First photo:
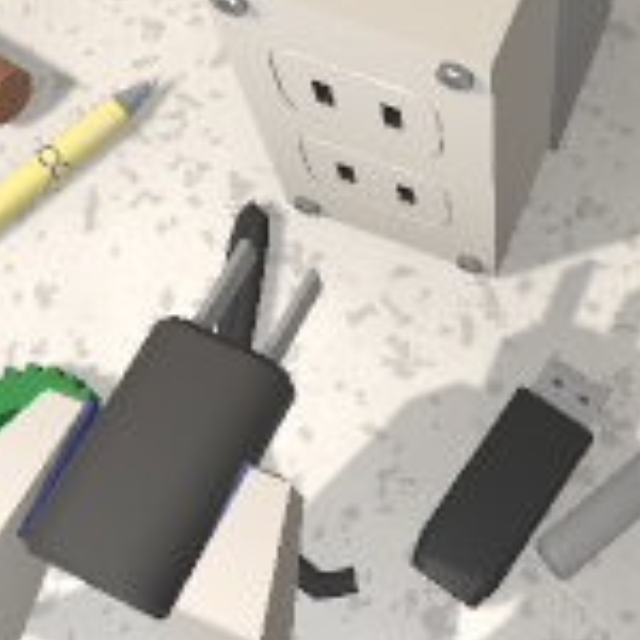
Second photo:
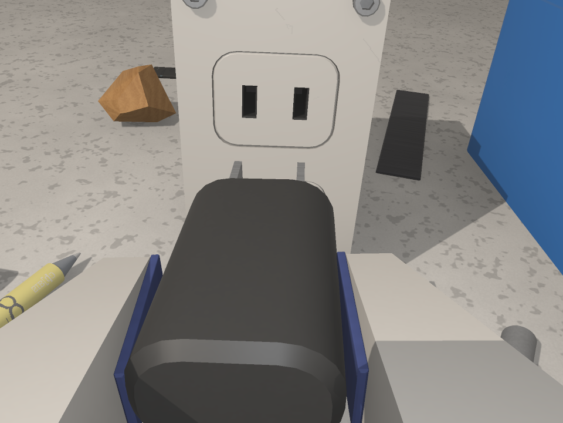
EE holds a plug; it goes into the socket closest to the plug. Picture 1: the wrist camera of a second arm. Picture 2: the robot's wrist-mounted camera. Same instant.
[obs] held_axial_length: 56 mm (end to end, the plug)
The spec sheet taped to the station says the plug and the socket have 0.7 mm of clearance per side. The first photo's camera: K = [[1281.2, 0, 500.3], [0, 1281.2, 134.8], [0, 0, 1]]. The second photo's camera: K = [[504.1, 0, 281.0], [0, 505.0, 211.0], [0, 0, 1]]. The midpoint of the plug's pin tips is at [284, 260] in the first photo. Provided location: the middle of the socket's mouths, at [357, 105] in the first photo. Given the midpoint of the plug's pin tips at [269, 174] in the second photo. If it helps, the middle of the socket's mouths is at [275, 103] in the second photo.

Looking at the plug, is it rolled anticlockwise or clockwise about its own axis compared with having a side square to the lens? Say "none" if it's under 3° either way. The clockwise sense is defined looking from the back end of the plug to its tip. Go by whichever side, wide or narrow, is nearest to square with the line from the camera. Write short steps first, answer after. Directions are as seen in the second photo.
Across its tip, its midline runs from [235, 174] to [304, 175]
Square to the camera, that would run from [235, 169] to [304, 180]
So it's rolled about 9° anticlockwise
So: Anticlockwise

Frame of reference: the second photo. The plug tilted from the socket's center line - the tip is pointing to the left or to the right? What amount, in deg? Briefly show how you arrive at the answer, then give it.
Tip at [269, 174]
50 mm back along its center line: [240, 364]
If it were straight, that would be at [269, 379]
The difference has a component of 29.3 px to the left
At about 8.24 px/mm, that's 29.3 / 8.24 = 3.6 mm
Its back end leans asin(3.6 / 50) = 4° that way, so its tip points to the right
So: Right, 4°

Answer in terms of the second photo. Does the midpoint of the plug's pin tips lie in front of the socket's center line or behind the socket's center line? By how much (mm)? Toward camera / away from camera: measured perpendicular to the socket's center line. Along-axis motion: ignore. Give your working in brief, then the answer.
The second photo: tip at [269, 174], socket at [275, 103]
The first photo: tip at [284, 260], socket at [357, 105]
Let g be the gap along the axis, d the offset away from the second photo's camera, and s the offset to the right in the second photo
s ≈ -1.3 mm
In the second photo it looks 14.3 mm out along the axis: 0.38 g + 0.93 d + 0.01 s = 14.3
In the first photo it looks 28.2 mm out along the axis: 0.93 g + 0.35 d - 0.12 s = 28.2
Solving: g = 28.8 mm, d = 3.6 mm
So: Behind, 3.6 mm

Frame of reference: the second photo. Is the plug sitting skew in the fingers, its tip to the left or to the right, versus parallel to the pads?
Right

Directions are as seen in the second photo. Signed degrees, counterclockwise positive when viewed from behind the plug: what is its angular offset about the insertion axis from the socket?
+3

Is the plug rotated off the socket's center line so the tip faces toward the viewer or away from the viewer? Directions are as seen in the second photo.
Away

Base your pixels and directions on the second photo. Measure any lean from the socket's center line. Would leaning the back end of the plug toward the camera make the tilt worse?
Yes
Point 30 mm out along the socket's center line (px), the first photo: [283, 261]
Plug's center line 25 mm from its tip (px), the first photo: [204, 395]
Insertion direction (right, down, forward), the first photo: [0.35, -0.85, 0.39]
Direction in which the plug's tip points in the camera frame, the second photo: [0.05, -0.52, 0.85]
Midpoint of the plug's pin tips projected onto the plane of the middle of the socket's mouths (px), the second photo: [269, 117]
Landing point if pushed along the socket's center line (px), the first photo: [353, 113]

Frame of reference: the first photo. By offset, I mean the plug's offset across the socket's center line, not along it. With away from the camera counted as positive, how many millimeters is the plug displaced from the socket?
4.0 mm

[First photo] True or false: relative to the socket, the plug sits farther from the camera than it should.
True
